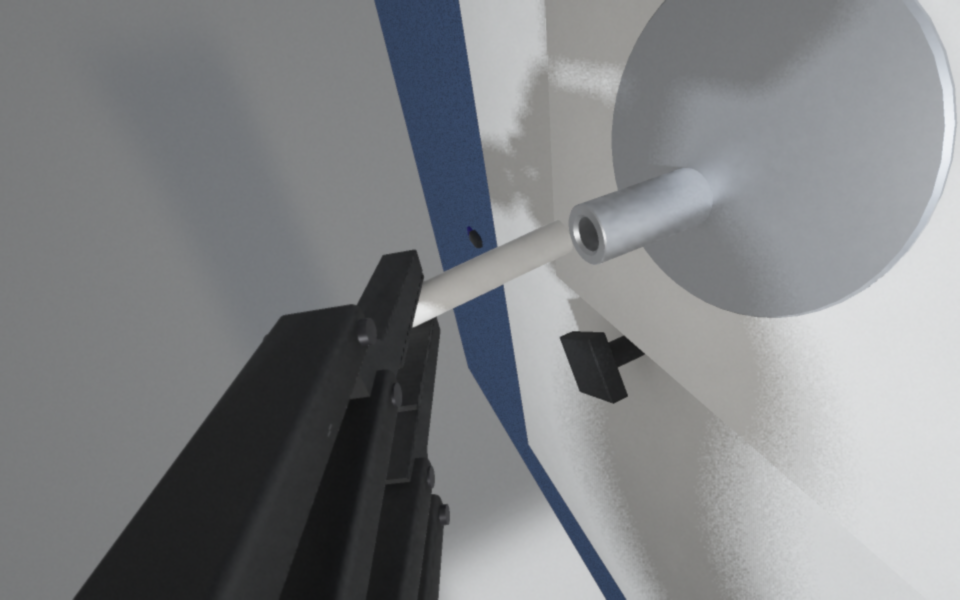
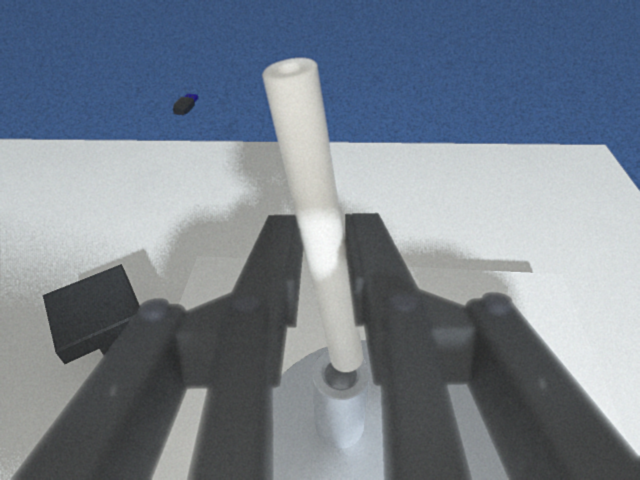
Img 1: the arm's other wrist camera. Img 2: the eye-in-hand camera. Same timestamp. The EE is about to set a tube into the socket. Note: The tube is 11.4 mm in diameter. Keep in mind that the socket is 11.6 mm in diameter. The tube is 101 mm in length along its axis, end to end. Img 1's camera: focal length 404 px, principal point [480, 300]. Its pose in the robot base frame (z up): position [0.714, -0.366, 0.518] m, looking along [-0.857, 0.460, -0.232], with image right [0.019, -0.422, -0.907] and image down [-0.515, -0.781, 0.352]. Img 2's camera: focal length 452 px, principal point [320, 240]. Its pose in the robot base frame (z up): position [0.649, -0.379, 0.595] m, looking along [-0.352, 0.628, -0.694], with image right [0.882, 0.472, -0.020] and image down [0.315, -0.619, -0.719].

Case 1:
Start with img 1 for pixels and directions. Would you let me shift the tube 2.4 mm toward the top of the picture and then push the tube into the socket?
Not yet. That move goes the wrong way. Tilt the tube's rear end 5° toward the top of the picture and 7° to the near side, pivoting on its tip. Move the tube 2.4 mm toward the bottom of the picture. Then push it straight in.
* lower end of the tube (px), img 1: [562, 236]
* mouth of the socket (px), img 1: [585, 235]
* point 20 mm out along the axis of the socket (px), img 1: [531, 255]
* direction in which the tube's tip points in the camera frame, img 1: [0.90, -0.43, 0.10]
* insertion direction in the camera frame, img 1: [0.91, -0.35, 0.23]
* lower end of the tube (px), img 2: [346, 357]
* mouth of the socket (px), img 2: [340, 372]
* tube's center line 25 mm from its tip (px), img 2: [337, 310]
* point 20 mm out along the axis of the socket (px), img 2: [341, 340]
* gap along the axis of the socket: 7.7 mm
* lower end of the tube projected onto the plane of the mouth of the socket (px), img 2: [346, 369]
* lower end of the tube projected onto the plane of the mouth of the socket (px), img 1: [583, 228]
